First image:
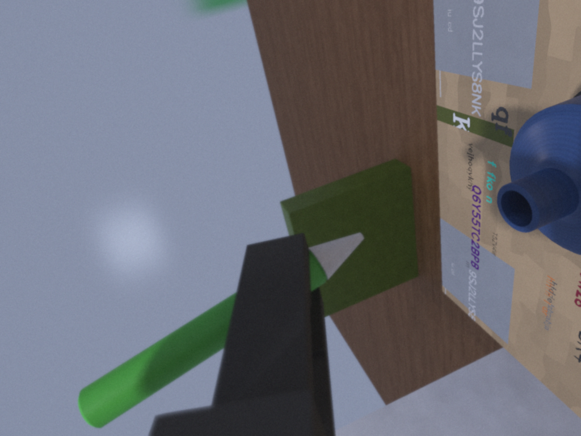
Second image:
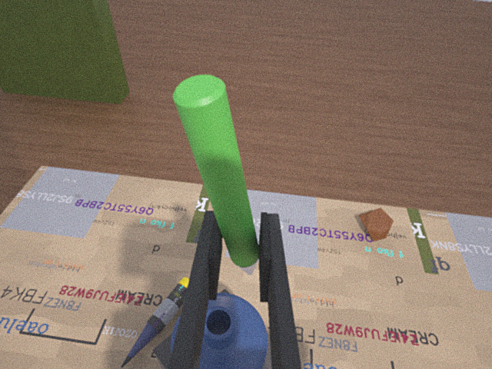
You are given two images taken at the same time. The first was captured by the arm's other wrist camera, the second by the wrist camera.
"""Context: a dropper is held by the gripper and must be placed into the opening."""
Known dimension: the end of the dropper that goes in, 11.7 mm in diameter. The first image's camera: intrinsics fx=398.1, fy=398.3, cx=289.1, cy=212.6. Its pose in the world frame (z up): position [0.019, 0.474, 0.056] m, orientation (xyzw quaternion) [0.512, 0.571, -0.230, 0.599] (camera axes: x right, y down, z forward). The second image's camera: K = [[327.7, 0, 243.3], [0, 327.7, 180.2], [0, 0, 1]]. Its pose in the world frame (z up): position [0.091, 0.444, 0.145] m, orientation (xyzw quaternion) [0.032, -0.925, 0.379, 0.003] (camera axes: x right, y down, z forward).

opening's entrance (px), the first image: (516, 208)
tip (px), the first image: (361, 235)
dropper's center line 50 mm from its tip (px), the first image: (225, 322)
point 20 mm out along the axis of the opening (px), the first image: (470, 228)
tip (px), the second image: (250, 272)
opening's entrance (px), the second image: (218, 322)
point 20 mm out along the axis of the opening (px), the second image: (217, 307)
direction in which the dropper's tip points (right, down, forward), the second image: [0.14, 0.65, 0.74]
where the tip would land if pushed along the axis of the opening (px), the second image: (245, 327)
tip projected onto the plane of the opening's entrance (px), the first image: (520, 171)
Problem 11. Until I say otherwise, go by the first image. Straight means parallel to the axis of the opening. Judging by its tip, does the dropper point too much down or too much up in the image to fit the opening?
up
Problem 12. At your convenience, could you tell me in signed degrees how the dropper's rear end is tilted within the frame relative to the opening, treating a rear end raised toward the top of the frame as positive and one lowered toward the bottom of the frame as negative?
-10°
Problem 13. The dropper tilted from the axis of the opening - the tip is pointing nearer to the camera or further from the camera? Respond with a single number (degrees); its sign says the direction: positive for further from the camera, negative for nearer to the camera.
-3
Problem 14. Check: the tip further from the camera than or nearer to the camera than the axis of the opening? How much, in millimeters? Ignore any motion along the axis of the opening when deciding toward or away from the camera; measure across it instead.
nearer, 11 mm
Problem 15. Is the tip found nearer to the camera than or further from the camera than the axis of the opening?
nearer
